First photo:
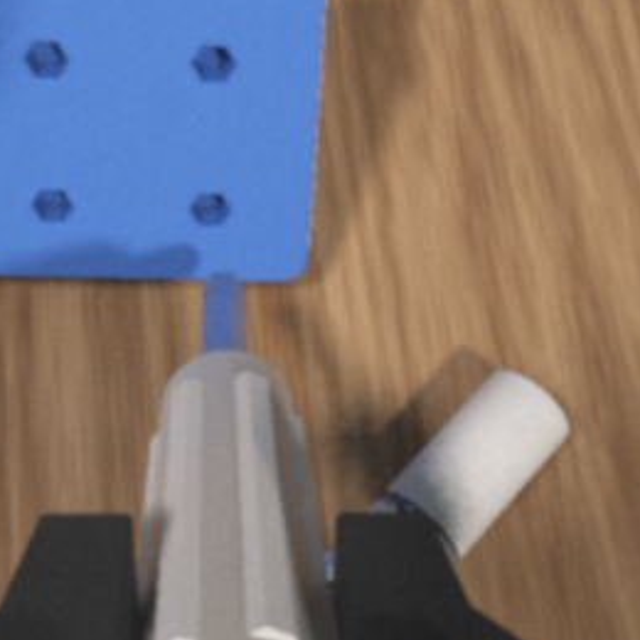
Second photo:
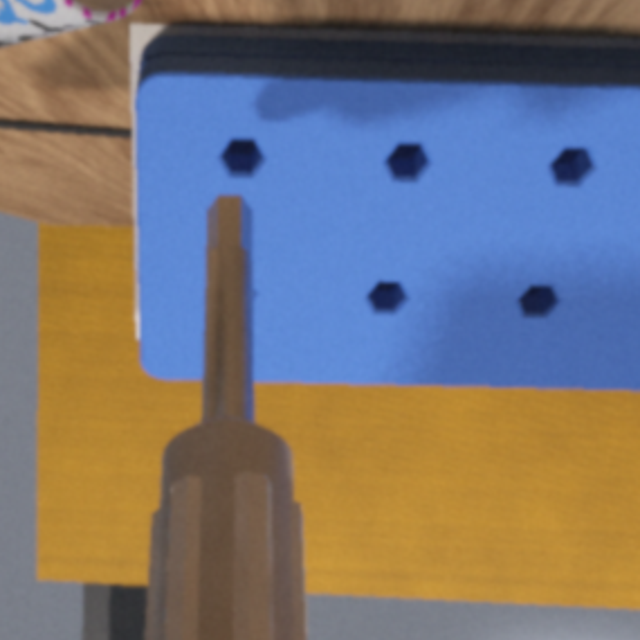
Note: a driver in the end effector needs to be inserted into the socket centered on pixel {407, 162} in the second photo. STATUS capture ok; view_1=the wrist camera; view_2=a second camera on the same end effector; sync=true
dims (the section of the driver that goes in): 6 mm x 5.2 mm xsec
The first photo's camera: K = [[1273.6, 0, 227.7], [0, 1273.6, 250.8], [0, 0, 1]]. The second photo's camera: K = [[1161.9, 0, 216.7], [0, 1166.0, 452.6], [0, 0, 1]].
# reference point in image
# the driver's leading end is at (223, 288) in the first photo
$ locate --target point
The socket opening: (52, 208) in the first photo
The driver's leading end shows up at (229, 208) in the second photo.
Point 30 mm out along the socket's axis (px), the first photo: (26, 311)
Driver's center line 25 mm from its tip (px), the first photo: (225, 355)
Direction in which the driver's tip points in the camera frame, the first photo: [-0.01, -0.30, 0.95]
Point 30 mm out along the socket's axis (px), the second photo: (436, 276)
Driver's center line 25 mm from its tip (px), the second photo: (228, 350)
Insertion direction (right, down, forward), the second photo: [0.00, -0.67, 0.74]
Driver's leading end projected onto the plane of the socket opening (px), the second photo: (229, 141)
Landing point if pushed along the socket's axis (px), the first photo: (223, 226)

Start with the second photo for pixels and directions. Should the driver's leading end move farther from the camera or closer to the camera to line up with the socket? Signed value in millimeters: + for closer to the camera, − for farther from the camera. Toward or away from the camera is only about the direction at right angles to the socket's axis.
-7.8

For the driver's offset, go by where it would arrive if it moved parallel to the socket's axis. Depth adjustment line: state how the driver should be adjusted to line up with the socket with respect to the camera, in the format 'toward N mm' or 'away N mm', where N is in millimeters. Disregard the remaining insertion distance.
away 7.8 mm

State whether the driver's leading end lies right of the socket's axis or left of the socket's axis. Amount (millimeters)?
25.1 mm left

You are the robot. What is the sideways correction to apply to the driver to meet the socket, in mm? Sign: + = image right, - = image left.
+25.1 mm

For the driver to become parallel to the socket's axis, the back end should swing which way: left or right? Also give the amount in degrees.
3 degrees right

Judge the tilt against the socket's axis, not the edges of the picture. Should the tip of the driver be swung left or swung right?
It should be swung left.

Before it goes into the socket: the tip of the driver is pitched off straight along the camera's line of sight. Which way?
Toward the lens

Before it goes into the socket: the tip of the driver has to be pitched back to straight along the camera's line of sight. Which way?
Away from the lens

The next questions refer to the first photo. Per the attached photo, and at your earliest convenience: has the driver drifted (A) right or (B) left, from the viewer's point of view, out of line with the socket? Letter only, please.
A

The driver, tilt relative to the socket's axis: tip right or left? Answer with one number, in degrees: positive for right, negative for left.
1

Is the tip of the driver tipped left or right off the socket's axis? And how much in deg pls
1 degree right
